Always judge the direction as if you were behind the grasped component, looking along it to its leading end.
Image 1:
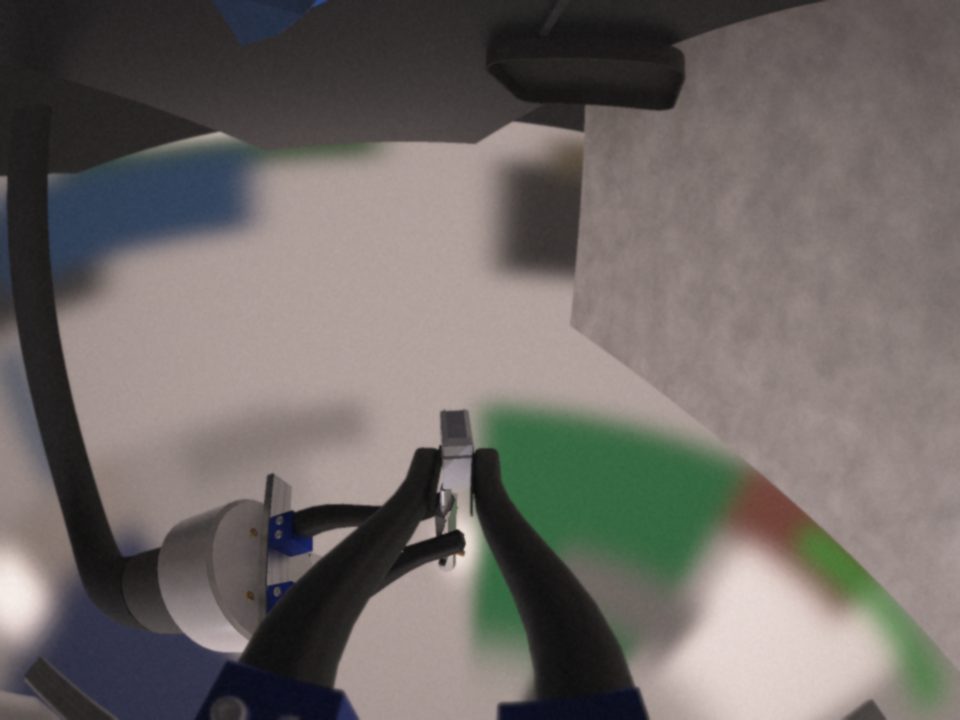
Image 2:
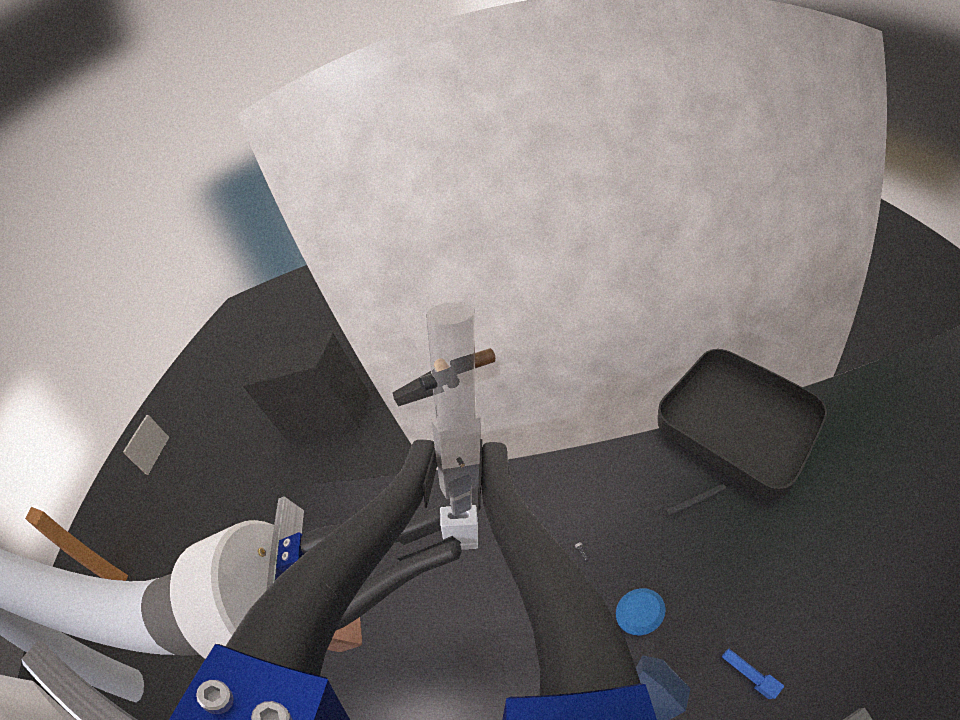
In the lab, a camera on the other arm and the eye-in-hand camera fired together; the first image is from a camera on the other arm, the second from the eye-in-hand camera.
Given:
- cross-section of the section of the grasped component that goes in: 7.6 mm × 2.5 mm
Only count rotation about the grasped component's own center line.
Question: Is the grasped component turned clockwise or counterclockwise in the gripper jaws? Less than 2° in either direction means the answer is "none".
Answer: Counterclockwise
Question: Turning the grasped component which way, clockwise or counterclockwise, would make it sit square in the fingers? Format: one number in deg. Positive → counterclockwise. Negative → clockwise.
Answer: -29.8
